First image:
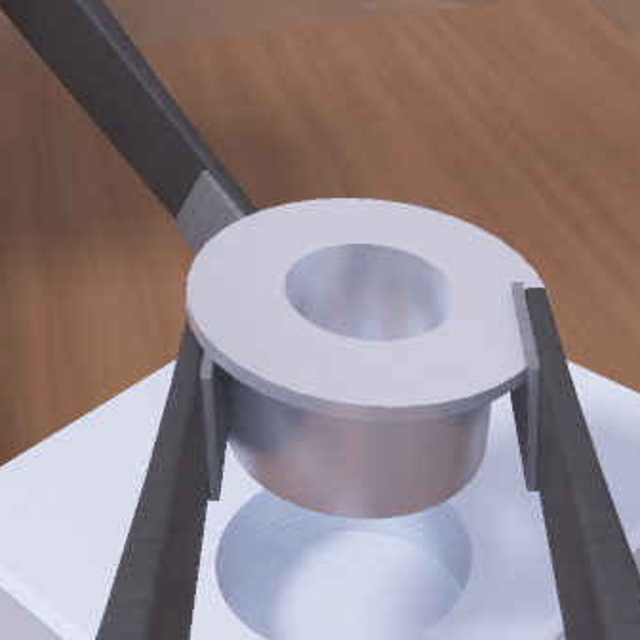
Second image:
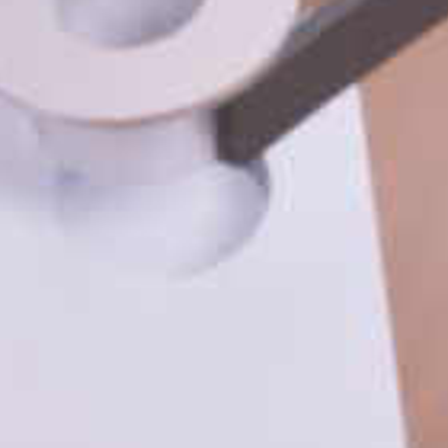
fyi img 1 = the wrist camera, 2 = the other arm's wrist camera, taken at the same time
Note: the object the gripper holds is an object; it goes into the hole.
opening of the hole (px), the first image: [343, 552]
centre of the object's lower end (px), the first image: [356, 425]
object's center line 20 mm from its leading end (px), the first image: [369, 292]
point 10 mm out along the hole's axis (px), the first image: [341, 490]
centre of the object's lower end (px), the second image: [145, 95]
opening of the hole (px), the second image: [161, 183]
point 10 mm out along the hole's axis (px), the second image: [158, 145]
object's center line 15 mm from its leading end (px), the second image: [132, 21]
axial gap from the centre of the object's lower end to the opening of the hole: 20.2 mm
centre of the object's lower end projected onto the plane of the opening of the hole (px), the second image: [151, 175]
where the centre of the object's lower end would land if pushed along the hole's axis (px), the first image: [360, 551]
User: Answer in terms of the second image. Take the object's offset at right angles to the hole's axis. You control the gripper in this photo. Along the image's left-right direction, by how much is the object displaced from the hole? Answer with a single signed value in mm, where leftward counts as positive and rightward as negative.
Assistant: +1.4 mm
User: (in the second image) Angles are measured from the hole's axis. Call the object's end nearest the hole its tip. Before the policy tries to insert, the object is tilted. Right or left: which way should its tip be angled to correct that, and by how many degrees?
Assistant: Left, 4 degrees
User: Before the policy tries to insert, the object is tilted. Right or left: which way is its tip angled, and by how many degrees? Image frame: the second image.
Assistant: Right, 4 degrees
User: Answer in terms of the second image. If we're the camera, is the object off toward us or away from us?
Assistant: away from us
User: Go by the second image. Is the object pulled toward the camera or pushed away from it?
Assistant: pushed
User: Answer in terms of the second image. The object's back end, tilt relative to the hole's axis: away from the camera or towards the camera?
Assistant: away
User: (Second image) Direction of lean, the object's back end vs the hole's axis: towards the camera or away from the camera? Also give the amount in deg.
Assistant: away, 5°
